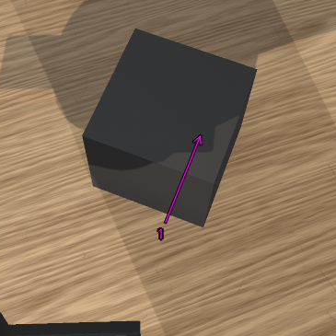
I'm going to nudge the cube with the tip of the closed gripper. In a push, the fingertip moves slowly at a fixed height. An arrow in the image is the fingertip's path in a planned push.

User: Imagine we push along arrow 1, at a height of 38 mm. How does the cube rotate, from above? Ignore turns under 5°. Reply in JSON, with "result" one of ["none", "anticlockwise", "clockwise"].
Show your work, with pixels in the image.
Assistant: The push goes from [165, 222] to [200, 136].
In the image, it goes mostly up.
The center of mass is at [170, 131]. Projected to the push's height, it's at [170, 125].
The push's line passes right of the center of mass.
Pushing up, right of the center of mass, turns it counterclockwise.
Answer: {"result": "anticlockwise"}
